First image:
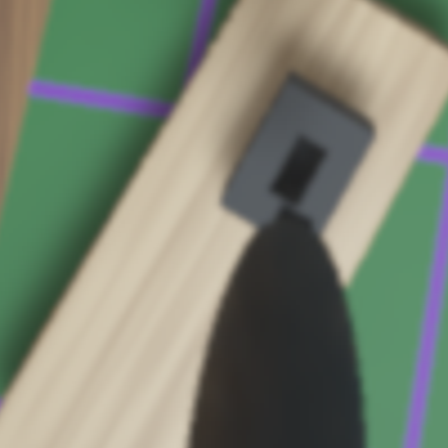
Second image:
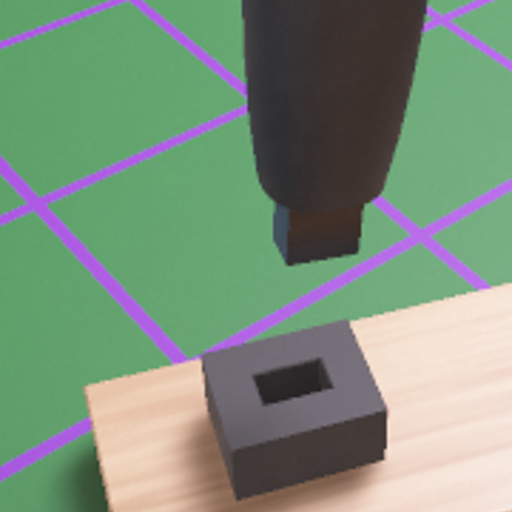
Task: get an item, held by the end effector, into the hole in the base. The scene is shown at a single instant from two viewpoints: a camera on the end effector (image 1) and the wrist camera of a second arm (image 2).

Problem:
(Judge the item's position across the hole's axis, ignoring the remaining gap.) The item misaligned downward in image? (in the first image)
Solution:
Yes

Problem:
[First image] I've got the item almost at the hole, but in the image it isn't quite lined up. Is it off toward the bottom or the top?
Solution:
bottom

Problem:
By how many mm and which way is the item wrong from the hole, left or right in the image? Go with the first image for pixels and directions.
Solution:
2 mm left

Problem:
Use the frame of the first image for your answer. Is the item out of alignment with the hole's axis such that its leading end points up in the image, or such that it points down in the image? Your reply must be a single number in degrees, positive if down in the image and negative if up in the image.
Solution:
-7
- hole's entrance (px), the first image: (298, 170)
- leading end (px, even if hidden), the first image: (281, 240)
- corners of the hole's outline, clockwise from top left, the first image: (299, 134), (327, 151), (296, 207), (268, 189)
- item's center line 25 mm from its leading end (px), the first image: (279, 327)
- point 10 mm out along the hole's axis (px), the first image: (297, 186)
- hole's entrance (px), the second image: (292, 381)
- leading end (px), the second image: (315, 248)
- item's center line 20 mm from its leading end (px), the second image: (325, 121)
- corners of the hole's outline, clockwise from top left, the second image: (253, 375), (320, 358), (332, 387), (263, 404)
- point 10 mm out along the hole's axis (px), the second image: (290, 336)
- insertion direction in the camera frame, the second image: [-0.03, 0.72, 0.69]
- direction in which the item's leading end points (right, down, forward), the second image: [-0.10, 0.79, 0.61]
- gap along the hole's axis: 27 mm
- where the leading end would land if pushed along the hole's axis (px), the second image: (317, 376)
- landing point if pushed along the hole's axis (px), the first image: (285, 190)
